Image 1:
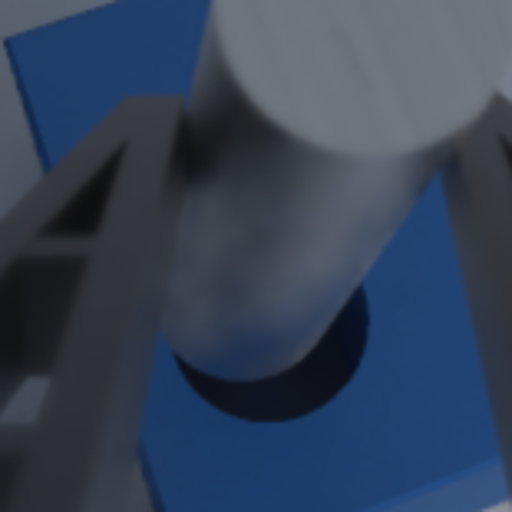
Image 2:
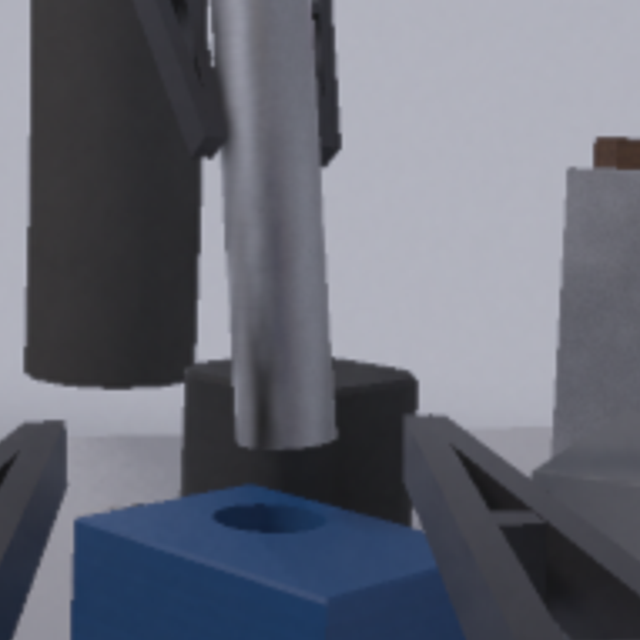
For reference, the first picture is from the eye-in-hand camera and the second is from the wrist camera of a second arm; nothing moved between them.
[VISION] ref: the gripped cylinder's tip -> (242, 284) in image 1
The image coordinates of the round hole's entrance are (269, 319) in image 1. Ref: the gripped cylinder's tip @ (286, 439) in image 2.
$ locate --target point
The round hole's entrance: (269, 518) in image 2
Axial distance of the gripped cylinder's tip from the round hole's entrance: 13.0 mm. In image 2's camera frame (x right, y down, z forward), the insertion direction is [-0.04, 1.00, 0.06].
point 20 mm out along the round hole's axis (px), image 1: (272, 263)
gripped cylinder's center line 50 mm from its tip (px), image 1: (312, 127)
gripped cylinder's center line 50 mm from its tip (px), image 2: (268, 133)
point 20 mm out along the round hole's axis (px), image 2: (274, 397)
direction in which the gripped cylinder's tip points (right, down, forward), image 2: [0.06, 1.00, 0.06]
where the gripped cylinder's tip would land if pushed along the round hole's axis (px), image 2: (283, 517)
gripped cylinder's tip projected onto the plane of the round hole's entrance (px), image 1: (241, 319)
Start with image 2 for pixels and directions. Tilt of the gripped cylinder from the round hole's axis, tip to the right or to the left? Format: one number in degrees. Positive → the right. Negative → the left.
6
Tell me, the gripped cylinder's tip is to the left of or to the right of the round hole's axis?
right
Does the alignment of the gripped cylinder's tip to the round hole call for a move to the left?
yes
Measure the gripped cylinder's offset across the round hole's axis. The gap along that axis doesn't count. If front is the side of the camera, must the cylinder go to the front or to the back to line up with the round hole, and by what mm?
To the front, 1 mm.
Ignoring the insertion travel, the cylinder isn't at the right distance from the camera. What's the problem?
It's too far from the camera.
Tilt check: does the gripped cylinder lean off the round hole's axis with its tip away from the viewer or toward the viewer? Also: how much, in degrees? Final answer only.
0 degrees
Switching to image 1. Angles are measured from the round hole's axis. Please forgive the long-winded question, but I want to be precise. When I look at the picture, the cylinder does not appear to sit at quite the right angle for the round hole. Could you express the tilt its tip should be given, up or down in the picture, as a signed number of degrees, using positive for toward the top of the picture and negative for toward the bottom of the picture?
-3°
